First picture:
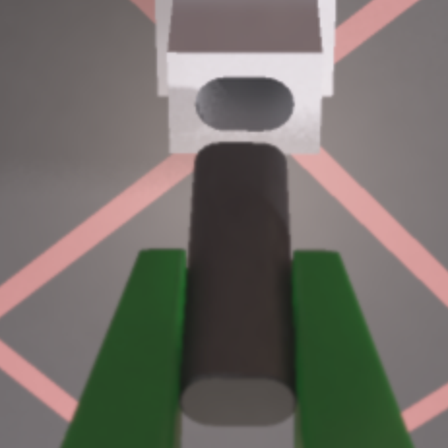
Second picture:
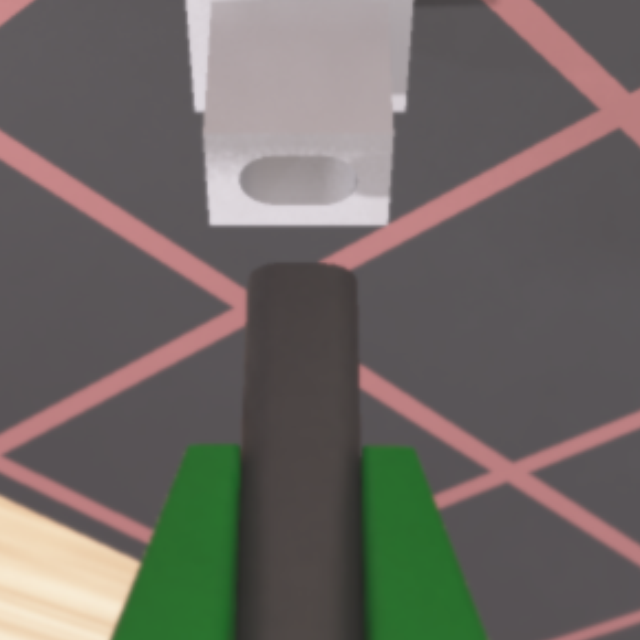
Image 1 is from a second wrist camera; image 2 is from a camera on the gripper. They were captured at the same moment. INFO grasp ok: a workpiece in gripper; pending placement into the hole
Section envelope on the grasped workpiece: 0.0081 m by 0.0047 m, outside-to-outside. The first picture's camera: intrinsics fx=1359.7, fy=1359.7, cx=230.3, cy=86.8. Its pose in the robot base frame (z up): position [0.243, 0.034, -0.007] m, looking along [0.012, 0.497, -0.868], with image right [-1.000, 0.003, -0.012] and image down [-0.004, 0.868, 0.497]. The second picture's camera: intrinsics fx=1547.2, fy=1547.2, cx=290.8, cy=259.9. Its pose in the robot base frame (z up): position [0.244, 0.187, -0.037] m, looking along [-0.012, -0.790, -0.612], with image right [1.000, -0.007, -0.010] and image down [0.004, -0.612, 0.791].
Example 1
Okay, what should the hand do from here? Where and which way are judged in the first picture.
It's lined up and straight, so slide it straight in.
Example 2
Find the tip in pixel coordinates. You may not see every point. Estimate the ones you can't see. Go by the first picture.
[240, 163]
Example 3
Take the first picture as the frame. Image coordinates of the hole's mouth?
[244, 104]
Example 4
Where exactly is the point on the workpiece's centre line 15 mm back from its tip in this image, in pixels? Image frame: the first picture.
[239, 270]
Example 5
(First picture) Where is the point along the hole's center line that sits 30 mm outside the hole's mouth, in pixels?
[243, 312]
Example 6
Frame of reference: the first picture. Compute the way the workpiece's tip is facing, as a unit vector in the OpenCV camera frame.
[0.01, -0.50, 0.87]
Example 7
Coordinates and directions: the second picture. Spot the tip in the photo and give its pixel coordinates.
[302, 280]
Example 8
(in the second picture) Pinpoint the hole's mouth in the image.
[298, 181]
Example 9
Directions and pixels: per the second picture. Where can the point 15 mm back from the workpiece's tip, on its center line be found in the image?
[300, 459]
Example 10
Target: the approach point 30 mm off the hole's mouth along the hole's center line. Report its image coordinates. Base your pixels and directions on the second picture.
[295, 531]
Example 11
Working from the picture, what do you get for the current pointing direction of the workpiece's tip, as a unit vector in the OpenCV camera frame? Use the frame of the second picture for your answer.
[0.01, -0.79, 0.61]
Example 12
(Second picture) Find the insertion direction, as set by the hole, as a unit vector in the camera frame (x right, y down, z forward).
[0.01, -0.79, 0.61]
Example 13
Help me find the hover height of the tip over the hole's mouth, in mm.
9.7
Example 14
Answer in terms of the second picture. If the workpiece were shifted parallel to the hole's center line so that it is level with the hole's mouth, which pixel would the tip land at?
[303, 179]
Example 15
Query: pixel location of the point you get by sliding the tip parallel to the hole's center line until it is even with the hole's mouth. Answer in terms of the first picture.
[241, 106]
